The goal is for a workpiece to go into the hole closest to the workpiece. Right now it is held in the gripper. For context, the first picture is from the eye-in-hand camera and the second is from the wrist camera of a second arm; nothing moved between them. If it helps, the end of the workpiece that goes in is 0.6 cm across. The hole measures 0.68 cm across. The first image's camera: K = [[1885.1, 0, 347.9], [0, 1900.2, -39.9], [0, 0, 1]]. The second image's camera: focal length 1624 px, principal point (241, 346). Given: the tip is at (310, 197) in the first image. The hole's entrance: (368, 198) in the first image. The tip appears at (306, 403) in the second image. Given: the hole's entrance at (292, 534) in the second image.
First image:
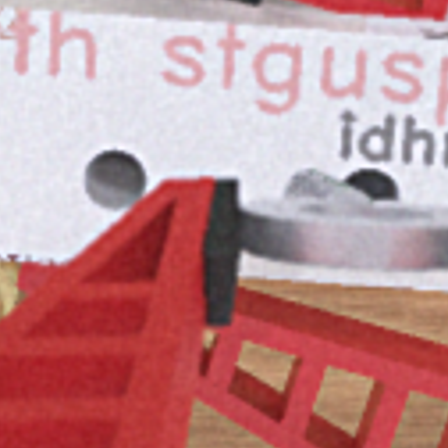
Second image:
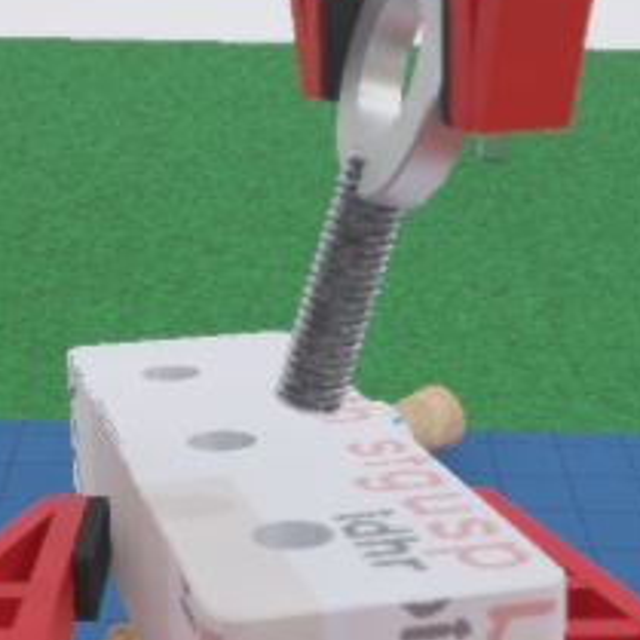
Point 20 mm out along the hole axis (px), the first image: (370, 273)
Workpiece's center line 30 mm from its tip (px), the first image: (366, 234)
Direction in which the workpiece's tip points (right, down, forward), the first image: [-0.18, 0.02, 0.98]
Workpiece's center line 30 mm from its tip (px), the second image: (415, 53)
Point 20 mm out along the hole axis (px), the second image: (288, 290)
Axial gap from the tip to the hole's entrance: 9 mm
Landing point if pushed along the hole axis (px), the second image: (308, 506)
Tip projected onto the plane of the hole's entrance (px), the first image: (312, 167)

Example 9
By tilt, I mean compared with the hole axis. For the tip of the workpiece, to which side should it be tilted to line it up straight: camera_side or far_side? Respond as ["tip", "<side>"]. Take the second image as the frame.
["tip", "camera_side"]

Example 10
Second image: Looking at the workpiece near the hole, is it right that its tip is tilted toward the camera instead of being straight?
No

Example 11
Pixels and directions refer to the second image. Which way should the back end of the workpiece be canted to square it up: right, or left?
It should be canted left.

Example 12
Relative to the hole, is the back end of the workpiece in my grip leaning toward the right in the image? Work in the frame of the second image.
Yes

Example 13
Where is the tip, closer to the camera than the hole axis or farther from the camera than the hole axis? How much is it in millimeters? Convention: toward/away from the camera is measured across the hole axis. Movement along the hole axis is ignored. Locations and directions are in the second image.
Farther, 7 mm

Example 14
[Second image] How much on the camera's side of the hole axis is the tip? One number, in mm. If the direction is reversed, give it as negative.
-7

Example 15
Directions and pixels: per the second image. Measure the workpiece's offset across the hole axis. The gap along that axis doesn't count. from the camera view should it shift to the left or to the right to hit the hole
to the left

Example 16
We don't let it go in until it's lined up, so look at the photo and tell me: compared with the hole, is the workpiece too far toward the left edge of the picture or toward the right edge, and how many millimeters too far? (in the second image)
Toward the right edge, 1 mm

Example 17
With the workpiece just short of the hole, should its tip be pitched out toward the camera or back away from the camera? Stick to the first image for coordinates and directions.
Out toward the camera

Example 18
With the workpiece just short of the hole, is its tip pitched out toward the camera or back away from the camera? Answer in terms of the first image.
Back away from the camera
